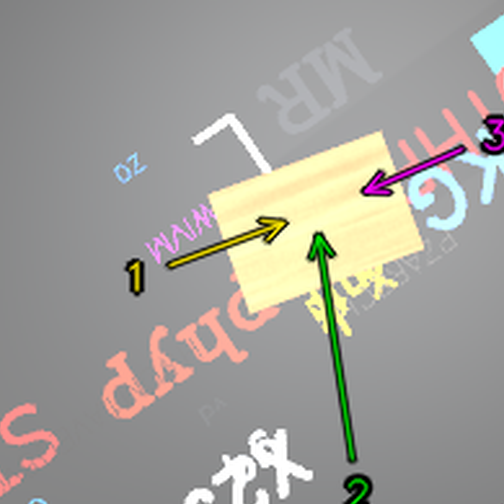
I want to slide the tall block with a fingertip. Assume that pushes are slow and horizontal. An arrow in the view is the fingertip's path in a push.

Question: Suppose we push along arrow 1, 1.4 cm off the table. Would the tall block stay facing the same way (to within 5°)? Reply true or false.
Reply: true

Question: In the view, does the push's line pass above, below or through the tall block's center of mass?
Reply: Through it

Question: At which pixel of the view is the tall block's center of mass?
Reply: (315, 214)
